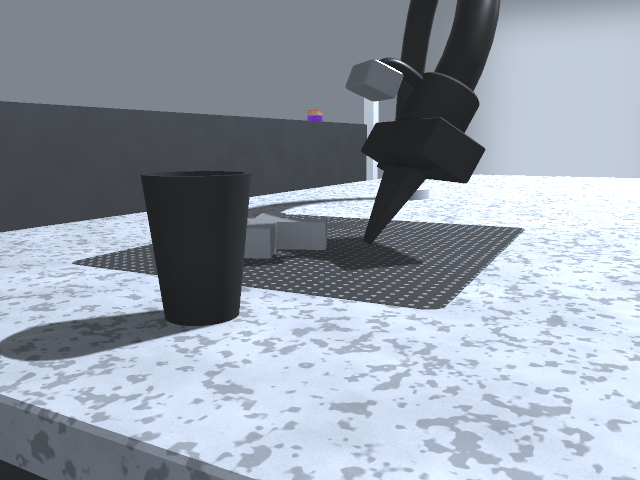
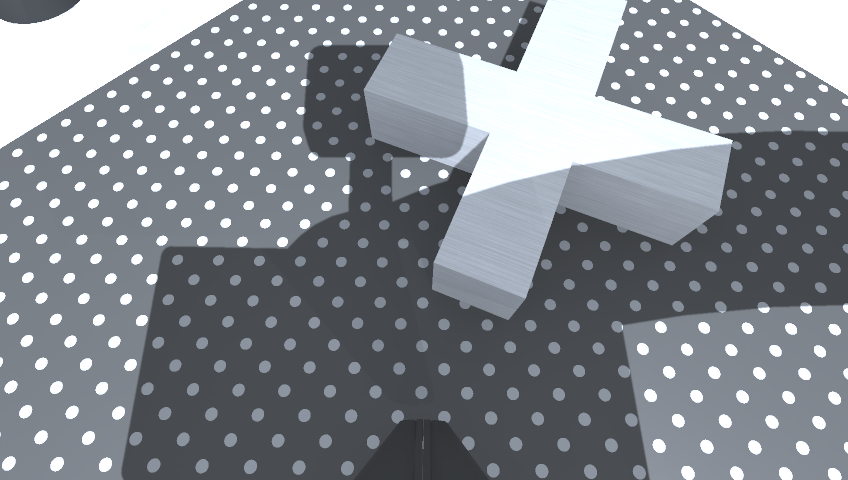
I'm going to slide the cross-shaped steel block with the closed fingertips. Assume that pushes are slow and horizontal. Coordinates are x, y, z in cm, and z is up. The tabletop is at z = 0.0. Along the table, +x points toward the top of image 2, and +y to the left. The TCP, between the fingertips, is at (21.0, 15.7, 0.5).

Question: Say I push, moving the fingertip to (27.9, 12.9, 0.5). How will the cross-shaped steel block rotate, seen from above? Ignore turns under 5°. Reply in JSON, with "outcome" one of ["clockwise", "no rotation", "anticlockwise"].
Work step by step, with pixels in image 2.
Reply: The push goes from (423, 425) to (509, 202).
In image 2, it goes mostly up.
The center of mass is at (533, 138). Projected to the push's height, it's at (528, 152).
The push's line passes through the center of mass.
Pushing up, through the center of mass, slides it with almost no turn.
Answer: {"outcome": "no rotation"}

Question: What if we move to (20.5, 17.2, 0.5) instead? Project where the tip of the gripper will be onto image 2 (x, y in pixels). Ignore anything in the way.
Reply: (371, 442)

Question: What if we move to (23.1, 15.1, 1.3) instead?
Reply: (445, 343)
